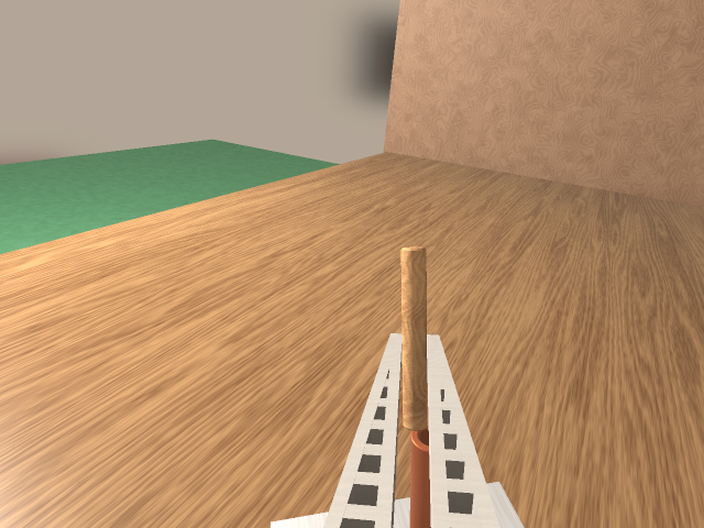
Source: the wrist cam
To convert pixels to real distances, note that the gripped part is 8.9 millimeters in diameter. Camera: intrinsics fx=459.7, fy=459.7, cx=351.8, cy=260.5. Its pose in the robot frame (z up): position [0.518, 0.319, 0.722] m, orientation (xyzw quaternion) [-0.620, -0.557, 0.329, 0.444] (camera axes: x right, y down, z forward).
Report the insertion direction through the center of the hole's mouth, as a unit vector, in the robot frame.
[0.00, 0.13, -0.99]
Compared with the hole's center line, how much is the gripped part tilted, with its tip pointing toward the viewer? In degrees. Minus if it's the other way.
20
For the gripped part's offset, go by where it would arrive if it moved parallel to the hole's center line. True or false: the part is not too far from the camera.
True
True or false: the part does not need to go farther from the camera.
False
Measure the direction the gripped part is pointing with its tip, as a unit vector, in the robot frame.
[0.33, 0.05, -0.94]
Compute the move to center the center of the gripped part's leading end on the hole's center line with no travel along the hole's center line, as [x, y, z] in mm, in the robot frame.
[-3.7, 7.5, 1.0]
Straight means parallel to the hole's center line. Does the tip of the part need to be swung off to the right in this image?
No.
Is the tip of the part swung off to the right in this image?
Yes.
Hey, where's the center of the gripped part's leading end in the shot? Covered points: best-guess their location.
(415, 426)
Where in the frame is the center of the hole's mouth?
(431, 435)
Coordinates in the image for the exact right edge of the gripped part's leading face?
(425, 426)
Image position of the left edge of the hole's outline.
(419, 434)
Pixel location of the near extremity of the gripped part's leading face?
(414, 430)
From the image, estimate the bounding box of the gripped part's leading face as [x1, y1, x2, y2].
[405, 422, 425, 430]
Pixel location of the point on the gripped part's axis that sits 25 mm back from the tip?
(414, 359)
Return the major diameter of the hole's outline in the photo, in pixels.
24 px
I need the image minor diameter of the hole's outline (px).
18 px
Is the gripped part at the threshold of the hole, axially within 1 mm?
no
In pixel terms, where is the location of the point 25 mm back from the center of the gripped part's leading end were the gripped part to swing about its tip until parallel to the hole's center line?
(416, 370)
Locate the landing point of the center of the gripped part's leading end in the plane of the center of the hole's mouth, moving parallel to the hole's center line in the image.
(414, 446)
